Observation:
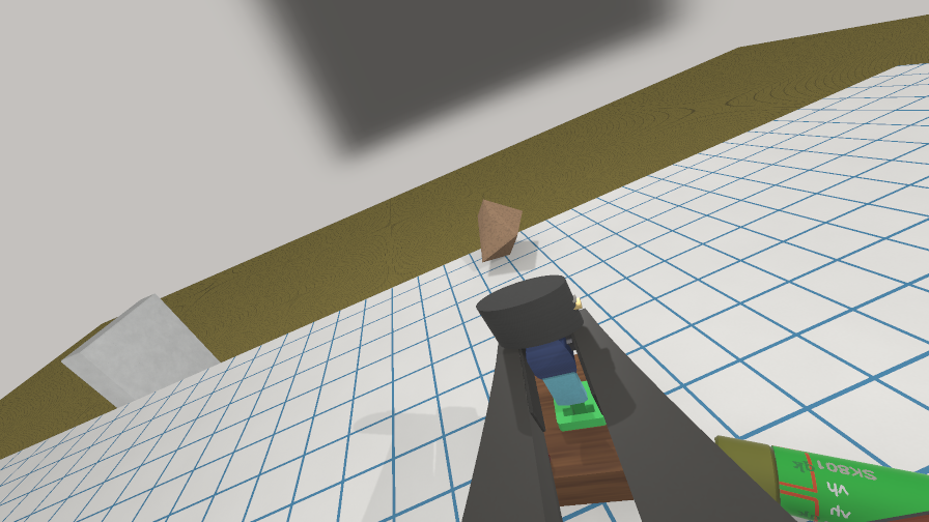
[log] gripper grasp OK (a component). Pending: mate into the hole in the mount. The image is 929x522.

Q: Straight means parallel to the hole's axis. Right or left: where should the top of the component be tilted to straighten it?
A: right
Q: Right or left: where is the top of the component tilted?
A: left
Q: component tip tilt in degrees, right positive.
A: 6
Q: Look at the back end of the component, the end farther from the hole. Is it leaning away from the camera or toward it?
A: Toward it
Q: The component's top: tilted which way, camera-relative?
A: Toward the camera.
